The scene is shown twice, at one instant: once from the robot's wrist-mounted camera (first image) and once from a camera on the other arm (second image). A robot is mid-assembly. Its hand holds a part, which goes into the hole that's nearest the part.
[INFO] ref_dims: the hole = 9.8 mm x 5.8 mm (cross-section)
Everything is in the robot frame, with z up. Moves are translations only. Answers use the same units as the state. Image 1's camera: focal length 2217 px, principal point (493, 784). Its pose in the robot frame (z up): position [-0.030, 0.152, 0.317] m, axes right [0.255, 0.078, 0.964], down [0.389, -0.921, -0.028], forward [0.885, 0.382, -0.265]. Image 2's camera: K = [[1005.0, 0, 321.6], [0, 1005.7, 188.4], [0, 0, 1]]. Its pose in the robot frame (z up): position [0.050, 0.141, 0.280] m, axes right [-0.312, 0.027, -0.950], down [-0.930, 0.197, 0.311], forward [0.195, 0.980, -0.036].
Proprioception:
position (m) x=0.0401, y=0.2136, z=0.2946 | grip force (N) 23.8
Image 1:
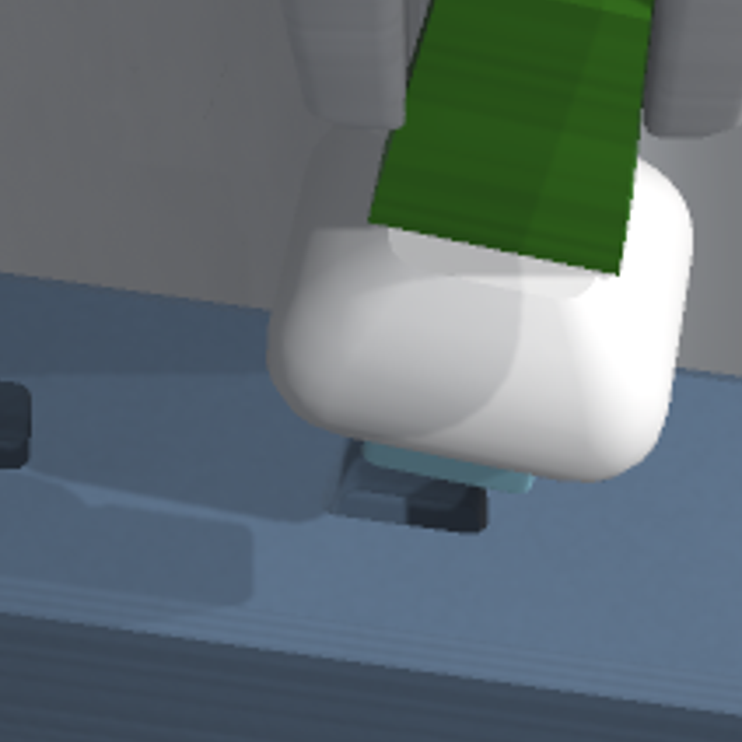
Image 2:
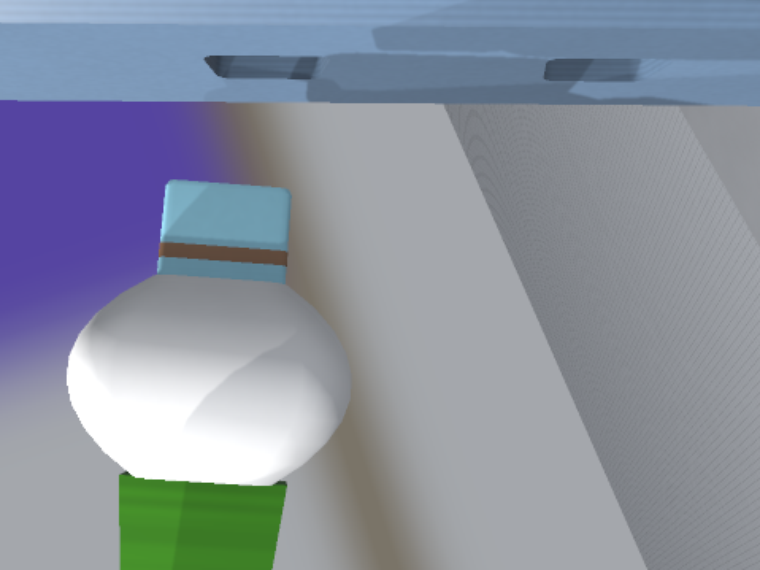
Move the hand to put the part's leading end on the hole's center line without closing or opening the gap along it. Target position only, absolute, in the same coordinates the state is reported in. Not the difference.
x=0.0394, y=0.2170, z=0.2924

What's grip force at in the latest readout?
23.8 N
